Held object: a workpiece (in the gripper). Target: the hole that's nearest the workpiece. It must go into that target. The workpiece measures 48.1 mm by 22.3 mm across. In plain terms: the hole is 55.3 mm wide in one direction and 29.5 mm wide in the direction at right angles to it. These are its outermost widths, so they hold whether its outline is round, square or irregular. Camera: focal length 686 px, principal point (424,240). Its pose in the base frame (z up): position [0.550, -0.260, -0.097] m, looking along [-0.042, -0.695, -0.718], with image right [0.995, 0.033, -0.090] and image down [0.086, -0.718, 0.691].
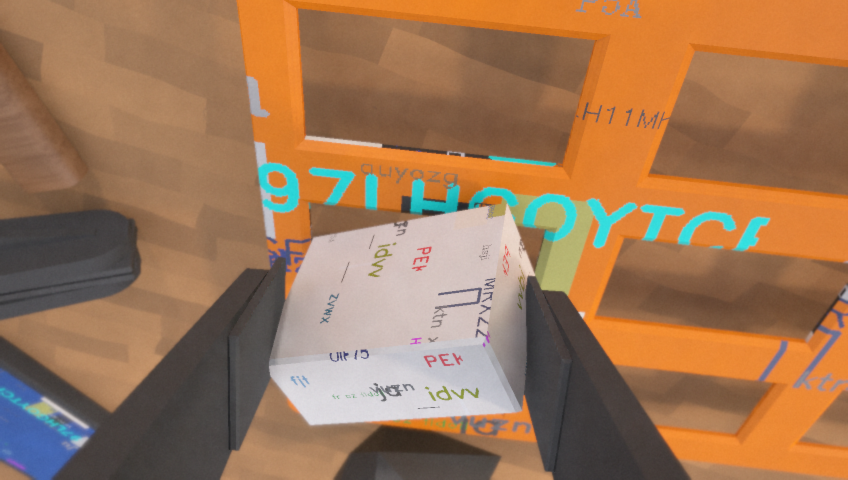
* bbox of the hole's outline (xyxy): [307, 206, 546, 315]

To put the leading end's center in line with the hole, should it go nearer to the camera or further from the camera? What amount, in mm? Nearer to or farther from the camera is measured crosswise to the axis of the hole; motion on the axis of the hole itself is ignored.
further, 6.1 mm

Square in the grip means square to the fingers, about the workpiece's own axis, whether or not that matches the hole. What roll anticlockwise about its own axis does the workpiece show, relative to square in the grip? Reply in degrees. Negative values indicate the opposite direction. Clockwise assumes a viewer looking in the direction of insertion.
26
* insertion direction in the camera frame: [0.09, -0.69, 0.72]
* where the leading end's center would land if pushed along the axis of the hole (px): (424,246)

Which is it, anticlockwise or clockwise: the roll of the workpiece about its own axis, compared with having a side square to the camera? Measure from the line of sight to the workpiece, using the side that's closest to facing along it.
anticlockwise

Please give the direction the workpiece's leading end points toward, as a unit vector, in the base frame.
[0.10, -0.01, -1.00]

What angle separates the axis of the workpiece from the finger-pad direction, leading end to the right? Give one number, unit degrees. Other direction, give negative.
9

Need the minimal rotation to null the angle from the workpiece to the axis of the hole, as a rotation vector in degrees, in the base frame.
[1, 5, 0]
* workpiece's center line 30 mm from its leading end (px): (396,354)
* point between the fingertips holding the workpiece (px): (403,311)
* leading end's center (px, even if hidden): (423,253)

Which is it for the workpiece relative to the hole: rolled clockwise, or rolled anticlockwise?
anticlockwise
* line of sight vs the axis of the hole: 46°

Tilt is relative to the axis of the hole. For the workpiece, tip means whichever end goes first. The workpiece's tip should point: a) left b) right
a

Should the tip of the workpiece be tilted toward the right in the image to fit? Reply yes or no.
no
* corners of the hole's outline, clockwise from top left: (307,206), (546,232), (524,315), (313,290)
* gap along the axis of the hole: 2.6 mm
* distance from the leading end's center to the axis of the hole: 6.1 mm
